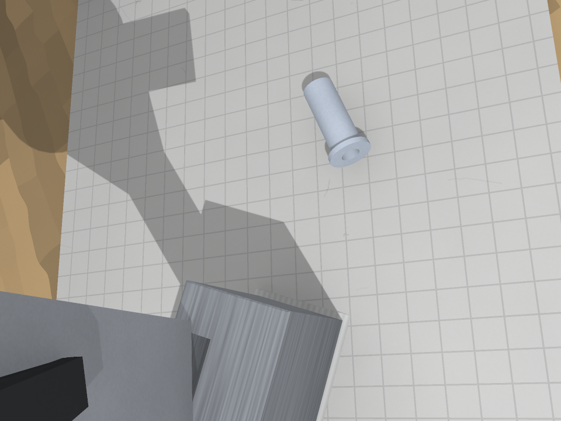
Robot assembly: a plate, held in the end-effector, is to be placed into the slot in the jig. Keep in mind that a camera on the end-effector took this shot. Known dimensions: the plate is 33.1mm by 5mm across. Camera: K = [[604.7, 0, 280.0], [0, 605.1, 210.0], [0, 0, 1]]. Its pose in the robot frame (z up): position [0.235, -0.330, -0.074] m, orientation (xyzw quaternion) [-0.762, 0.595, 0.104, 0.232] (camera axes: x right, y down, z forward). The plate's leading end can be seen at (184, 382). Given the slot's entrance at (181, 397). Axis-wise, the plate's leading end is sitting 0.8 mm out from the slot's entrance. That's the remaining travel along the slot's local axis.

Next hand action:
Swing the plate's back end 2 deg toward the bottom of the picture, pivoting on its leading end. Twist it 21 deg clockwise, as seen from its back end. Shift the plate 4.1 mm toward the bottom of the picture and 1.6 mm away from the viewer. Then guide it straight in.
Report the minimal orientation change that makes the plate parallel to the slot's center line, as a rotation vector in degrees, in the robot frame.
[2, -1, 0]
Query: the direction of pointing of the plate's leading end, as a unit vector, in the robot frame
[-0.03, 0.06, -1.00]
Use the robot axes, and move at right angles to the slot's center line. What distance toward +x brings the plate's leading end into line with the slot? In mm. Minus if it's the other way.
-4.4
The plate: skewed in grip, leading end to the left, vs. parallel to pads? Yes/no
no
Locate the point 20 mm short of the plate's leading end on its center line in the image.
(142, 383)
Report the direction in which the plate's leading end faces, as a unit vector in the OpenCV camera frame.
[0.38, 0.24, 0.89]
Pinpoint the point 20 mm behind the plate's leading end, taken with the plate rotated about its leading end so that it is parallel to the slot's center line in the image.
(144, 386)
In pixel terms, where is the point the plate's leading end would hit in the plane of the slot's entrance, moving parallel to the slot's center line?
(185, 382)
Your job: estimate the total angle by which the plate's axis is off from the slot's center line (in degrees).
2 deg
